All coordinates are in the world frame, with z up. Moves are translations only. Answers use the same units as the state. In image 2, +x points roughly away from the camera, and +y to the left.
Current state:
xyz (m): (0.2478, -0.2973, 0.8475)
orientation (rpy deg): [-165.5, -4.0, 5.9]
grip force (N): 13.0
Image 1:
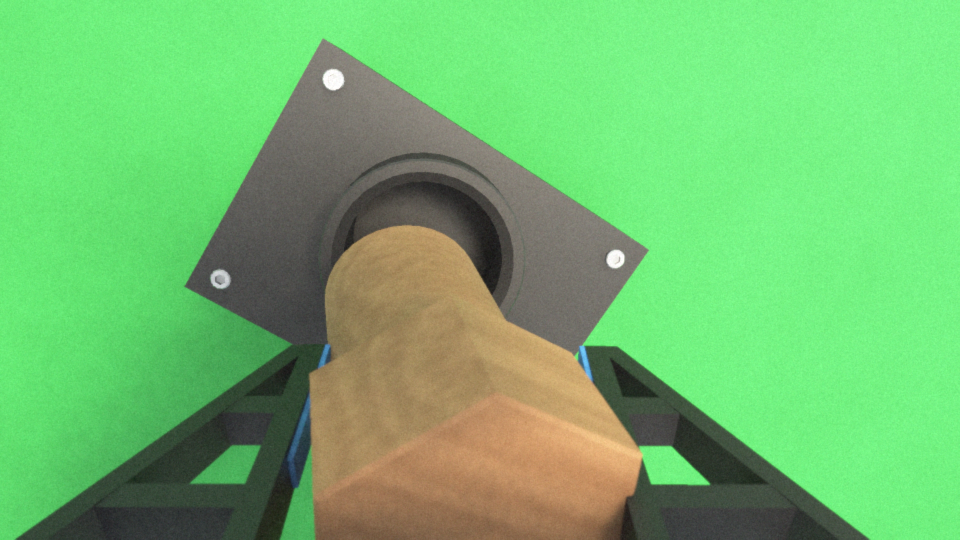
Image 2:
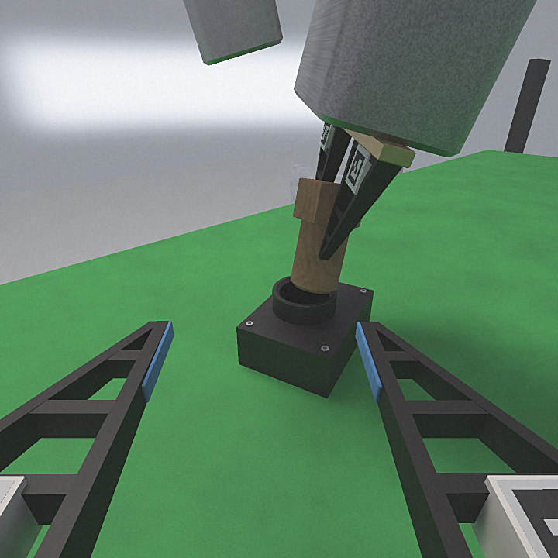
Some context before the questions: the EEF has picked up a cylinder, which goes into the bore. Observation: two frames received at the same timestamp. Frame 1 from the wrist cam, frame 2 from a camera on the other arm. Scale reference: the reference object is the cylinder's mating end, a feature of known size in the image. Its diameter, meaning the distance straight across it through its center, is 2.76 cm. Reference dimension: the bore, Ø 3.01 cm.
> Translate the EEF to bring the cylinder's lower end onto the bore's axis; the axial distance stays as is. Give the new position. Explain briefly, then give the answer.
Now at (0.2478, -0.2973, 0.8475)
Move by (0.0035, 0.0048, 0.0000)
x: 0.2478 + 0.0035 = 0.2513
y: -0.2973 + 0.0048 = -0.2925
z: 0.8475 + 0.0000 = 0.8475
Final answer: (0.2513, -0.2925, 0.8475)

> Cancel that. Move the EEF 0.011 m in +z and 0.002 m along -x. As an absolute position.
(0.2458, -0.2973, 0.8585)

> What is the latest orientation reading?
[-165.5, -4.0, 5.9]
